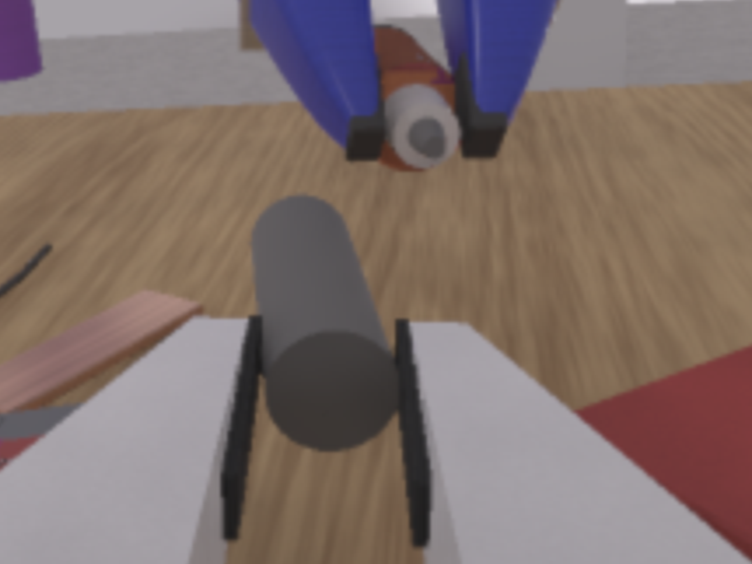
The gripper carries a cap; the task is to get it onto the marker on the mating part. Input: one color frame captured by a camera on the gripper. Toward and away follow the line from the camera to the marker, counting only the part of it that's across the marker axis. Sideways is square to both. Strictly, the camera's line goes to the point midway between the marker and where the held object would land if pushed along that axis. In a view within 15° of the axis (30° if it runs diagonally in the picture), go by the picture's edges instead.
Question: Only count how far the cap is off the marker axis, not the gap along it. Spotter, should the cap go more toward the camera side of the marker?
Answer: Yes
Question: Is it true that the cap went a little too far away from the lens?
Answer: Yes
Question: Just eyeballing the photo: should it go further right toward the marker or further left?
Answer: It should go further right.
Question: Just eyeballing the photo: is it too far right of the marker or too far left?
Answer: It's too far left.
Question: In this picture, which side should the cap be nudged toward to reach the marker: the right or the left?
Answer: It should be nudged toward the right.
